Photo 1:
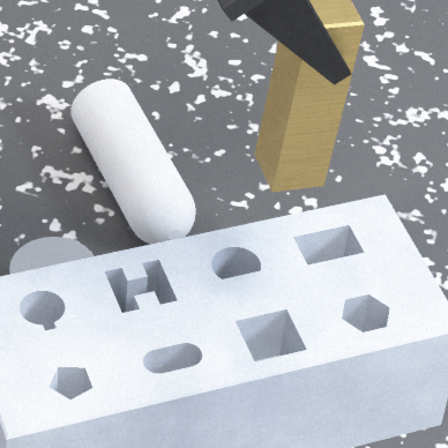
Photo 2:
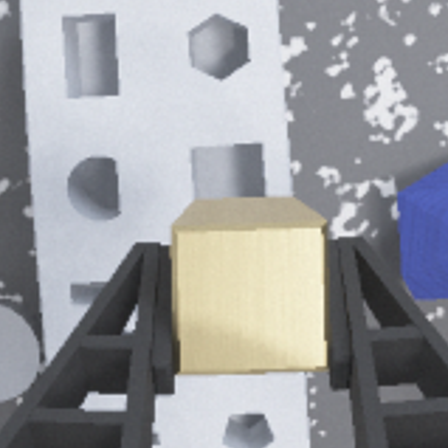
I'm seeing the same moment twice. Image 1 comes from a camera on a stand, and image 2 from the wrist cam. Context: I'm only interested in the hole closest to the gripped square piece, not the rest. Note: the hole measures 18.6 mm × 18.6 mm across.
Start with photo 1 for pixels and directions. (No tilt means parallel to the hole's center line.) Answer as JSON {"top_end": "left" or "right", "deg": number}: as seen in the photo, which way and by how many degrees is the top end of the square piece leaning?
{"top_end": "right", "deg": 4}
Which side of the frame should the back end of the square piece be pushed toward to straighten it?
Left
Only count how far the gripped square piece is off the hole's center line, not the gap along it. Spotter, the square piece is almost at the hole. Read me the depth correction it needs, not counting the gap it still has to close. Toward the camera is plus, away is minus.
-4.9 mm
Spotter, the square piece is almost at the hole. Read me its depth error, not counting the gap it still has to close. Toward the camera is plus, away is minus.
+4.9 mm
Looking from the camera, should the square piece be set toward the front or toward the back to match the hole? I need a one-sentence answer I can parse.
It should be set toward the back.
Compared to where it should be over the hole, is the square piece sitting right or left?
left
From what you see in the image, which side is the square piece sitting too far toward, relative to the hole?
The left
